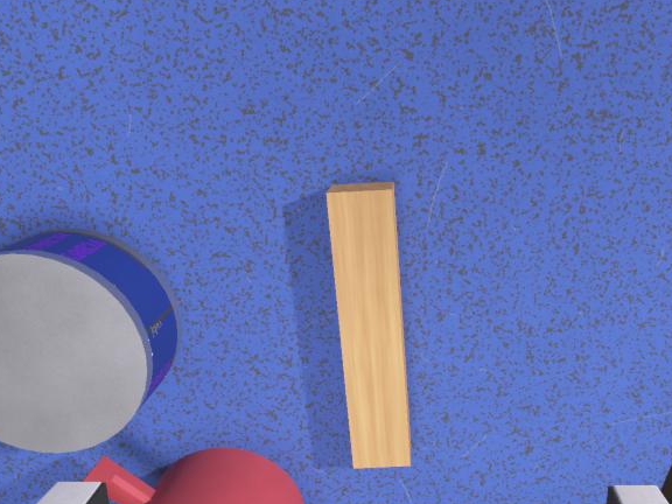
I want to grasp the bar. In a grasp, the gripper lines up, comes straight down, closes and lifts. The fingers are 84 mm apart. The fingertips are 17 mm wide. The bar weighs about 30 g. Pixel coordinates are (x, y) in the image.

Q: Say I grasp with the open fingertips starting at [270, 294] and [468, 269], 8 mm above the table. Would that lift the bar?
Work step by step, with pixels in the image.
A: Way in: clear.
The fingers overlap it by 8 mm from their tips.
Width at the pads: 26 mm
Once gripped, the pads press on it head-on.
Weight: about 30 g
Center of mass: [372, 330], 23 mm horizontally from the middle of where it's gripped
The pads can hold that.
Answer: Yes
